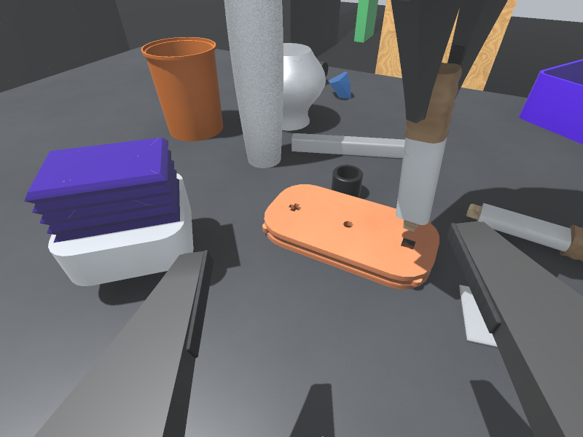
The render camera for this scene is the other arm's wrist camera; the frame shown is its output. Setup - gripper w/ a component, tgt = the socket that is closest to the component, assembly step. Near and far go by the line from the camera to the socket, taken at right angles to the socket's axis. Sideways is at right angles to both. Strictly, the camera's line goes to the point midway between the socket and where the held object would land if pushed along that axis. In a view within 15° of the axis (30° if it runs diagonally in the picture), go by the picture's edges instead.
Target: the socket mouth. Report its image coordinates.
(408, 243)
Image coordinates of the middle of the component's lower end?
(410, 227)
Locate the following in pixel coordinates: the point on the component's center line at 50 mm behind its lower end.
(426, 130)
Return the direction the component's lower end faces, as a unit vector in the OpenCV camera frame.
[0.09, 0.77, 0.63]
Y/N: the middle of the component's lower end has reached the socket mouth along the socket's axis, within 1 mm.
No
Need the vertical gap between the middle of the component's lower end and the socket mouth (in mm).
10.1 mm
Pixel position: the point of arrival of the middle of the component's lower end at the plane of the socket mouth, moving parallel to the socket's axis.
(405, 241)
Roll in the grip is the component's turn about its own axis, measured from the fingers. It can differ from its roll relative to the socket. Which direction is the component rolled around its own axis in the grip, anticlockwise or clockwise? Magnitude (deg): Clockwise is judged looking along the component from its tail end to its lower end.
Can't tell exactly from this view: probably between 3° anticlockwise and 35° anticlockwise. A closer look or another angle would help.
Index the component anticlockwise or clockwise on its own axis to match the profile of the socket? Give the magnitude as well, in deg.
Can't tell exactly from this view: somewhere between 4° clockwise and 28° anticlockwise. A closer look or another angle would help.
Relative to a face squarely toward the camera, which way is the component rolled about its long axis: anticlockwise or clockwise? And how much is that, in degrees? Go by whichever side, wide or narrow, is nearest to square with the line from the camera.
Unclear from this view: somewhere between 20° clockwise and 12° anticlockwise. A closer look or another angle would help.
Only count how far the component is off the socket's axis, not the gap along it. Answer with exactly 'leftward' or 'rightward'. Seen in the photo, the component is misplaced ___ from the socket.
leftward
